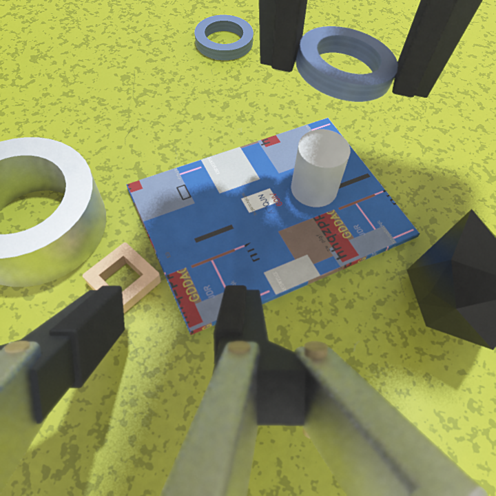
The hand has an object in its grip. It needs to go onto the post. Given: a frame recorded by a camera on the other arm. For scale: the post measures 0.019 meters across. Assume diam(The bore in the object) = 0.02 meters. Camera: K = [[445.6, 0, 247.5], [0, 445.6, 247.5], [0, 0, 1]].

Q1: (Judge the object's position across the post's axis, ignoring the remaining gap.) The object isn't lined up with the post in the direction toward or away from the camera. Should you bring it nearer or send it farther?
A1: Nearer
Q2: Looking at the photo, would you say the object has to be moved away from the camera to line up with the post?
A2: No
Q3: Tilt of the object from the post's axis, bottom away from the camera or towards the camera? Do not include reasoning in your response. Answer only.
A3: towards
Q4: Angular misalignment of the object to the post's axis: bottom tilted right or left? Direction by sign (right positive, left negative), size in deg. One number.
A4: -5
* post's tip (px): [324, 147]
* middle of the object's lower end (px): [343, 71]
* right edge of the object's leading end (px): [390, 85]
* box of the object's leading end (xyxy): [295, 43, 390, 102]
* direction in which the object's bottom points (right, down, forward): [-0.15, 0.57, 0.81]
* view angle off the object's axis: 60°
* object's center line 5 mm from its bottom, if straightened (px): [346, 57]
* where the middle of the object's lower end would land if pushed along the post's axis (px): [325, 141]
